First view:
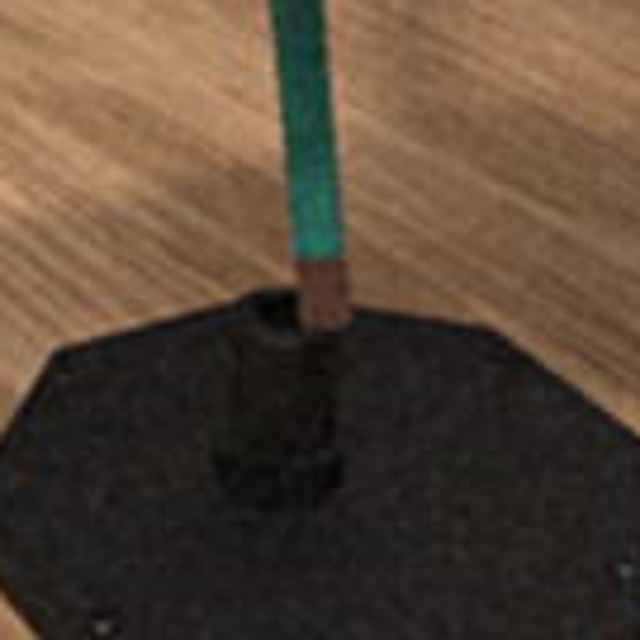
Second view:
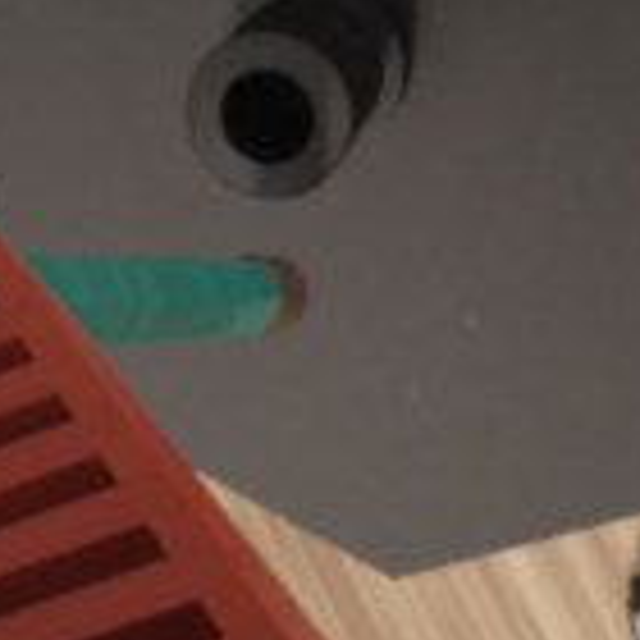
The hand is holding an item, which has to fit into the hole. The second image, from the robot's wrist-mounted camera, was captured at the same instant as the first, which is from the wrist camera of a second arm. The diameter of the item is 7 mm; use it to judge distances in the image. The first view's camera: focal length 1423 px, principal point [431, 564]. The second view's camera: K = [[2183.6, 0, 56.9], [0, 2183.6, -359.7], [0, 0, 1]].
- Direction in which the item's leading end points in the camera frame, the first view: [0.06, 0.90, 0.43]
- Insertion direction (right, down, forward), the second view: [0.29, -0.03, 0.96]
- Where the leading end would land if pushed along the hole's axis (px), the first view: [323, 368]
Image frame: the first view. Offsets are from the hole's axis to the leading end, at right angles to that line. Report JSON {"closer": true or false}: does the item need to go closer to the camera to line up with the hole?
{"closer": false}
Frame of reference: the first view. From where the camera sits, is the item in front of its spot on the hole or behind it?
in front
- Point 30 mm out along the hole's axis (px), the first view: [296, 117]
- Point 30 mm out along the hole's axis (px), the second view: [196, 201]
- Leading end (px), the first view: [326, 327]
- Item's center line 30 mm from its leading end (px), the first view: [305, 99]
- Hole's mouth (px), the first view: [286, 312]
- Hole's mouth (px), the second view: [267, 116]
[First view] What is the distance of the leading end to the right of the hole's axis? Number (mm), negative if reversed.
6
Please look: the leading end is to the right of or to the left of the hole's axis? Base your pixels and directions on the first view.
Right
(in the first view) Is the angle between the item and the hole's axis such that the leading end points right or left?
Right
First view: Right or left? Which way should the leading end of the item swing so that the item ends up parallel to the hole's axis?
Left
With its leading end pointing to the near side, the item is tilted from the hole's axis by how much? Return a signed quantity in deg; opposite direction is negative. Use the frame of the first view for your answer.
15
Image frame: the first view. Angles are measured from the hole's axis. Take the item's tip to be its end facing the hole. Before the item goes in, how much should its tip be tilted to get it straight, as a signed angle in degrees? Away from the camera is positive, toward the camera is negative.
+15°
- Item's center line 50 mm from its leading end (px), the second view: [91, 299]
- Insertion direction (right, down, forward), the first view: [-0.11, 0.76, 0.64]
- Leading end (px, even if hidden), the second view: [275, 293]
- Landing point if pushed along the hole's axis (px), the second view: [288, 272]
